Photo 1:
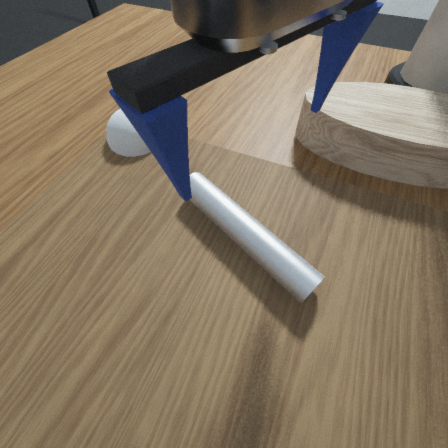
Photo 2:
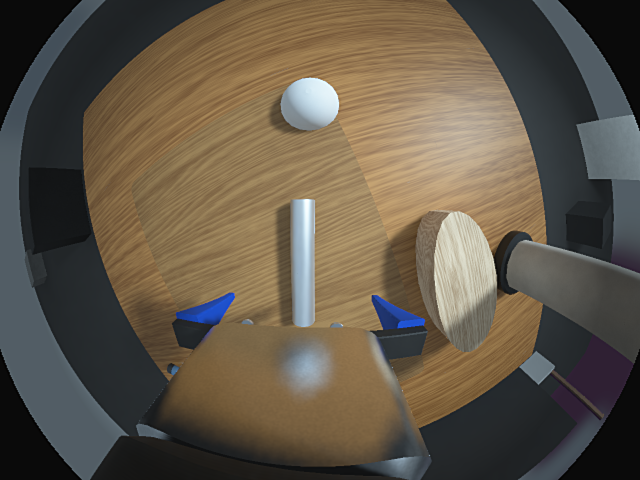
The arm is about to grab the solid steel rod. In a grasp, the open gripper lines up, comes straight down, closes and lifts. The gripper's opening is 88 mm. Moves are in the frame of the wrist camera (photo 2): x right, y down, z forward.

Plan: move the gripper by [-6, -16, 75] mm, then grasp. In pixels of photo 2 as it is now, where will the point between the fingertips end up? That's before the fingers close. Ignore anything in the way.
[301, 261]

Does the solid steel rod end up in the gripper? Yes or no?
Yes

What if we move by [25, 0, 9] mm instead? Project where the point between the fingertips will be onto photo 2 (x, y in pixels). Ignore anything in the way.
[339, 294]

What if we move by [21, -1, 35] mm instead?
[332, 285]
